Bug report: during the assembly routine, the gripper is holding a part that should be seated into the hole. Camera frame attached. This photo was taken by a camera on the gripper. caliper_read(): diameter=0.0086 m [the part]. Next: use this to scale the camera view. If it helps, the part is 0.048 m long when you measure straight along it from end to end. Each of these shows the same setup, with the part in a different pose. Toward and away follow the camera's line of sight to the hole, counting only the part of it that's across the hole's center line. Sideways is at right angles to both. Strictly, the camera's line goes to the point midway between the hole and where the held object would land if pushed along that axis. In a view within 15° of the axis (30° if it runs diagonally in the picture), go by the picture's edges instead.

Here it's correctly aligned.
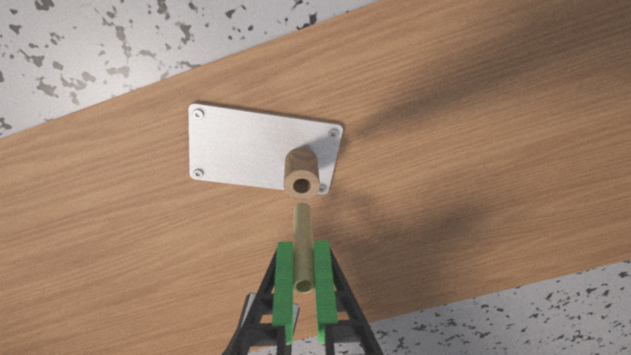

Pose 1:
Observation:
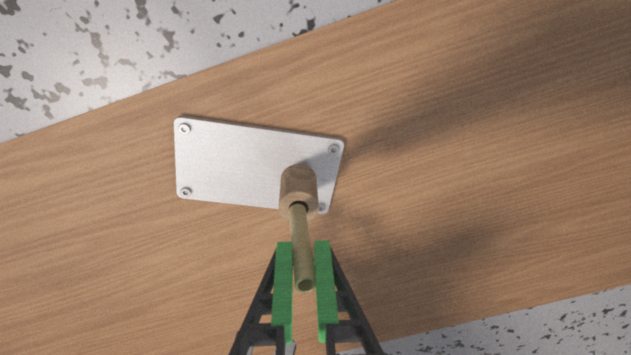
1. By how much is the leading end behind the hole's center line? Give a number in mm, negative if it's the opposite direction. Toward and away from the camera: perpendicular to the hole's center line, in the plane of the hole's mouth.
+1.2
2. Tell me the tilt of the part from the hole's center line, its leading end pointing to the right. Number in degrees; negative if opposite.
-3.9
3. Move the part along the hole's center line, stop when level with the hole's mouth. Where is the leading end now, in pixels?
(297, 210)
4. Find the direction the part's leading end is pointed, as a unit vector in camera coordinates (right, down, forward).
[-0.11, -0.50, 0.86]

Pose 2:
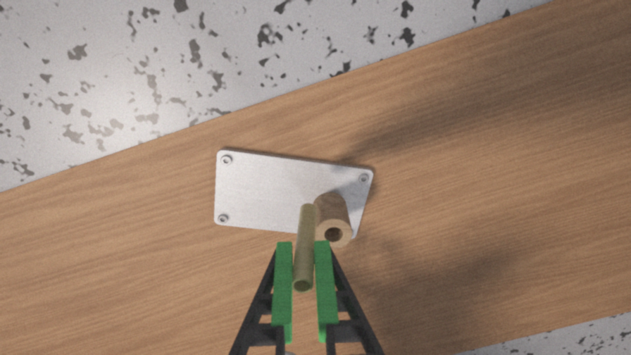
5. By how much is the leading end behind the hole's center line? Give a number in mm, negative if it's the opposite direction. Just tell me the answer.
-18.5
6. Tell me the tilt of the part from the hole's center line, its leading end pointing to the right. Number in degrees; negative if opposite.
+4.8
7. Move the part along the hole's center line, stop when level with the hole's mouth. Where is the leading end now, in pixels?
(308, 207)
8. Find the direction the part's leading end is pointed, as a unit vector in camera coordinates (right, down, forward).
[0.03, -0.52, 0.85]

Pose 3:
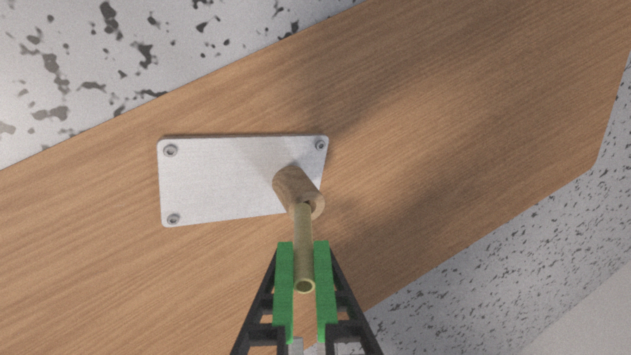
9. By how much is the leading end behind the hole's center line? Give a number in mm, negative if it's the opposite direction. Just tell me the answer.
-3.0
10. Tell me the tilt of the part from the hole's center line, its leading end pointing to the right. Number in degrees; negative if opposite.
+18.9
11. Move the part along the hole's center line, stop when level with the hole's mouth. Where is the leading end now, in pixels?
(300, 207)
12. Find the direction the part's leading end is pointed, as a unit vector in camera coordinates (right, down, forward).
[-0.05, -0.53, 0.85]

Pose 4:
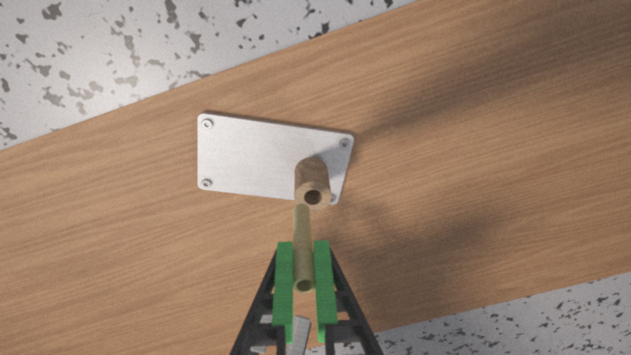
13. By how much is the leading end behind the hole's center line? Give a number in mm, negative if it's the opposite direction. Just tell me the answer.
-2.7
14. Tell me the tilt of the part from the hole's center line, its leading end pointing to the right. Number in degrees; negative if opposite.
-0.9
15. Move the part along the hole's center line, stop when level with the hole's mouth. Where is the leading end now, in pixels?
(301, 193)
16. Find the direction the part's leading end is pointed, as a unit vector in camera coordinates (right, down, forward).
[-0.06, -0.51, 0.86]

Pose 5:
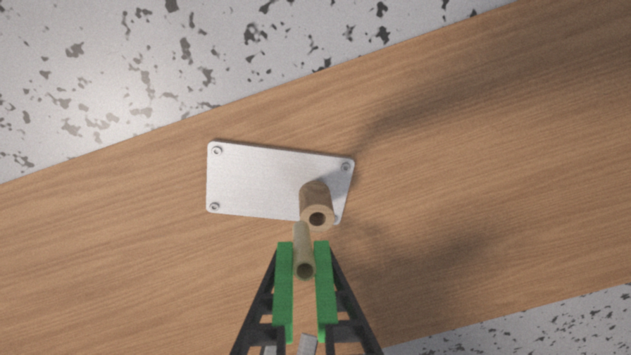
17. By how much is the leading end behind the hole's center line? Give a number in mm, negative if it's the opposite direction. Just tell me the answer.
-9.0
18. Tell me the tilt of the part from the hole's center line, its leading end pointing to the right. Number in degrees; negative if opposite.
-1.8
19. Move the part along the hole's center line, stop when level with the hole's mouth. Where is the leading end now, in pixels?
(299, 207)
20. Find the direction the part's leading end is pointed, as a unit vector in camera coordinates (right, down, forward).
[-0.07, -0.18, 0.98]

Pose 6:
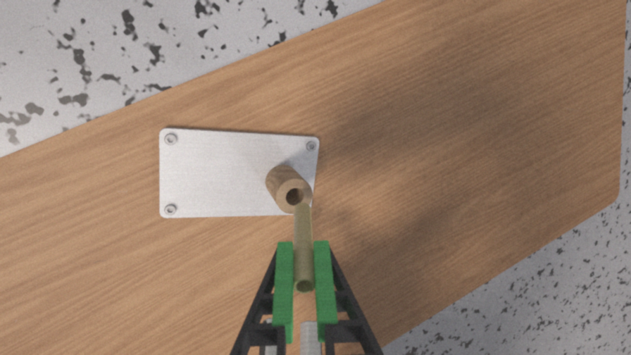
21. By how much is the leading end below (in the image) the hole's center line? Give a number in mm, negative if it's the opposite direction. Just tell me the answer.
+1.9
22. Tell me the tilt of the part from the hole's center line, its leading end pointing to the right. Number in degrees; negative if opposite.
+16.6
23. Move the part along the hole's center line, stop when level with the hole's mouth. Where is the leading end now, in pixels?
(294, 200)
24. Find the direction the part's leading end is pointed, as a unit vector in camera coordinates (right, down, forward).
[-0.05, -0.53, 0.85]

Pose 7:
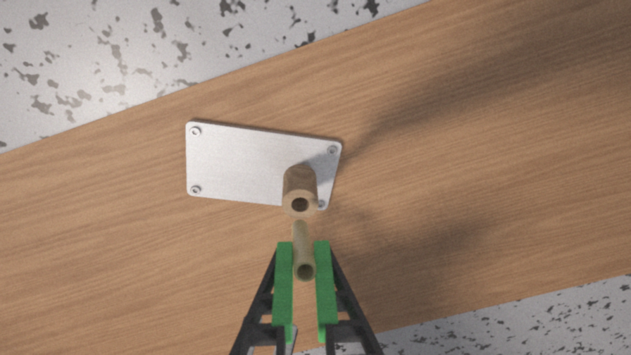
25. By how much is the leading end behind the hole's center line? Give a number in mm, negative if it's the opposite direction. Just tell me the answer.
+2.5
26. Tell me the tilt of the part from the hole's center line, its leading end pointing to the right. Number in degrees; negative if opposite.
-2.3
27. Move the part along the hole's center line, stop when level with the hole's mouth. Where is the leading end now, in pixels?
(299, 208)
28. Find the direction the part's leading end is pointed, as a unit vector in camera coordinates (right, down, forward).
[-0.09, -0.21, 0.97]
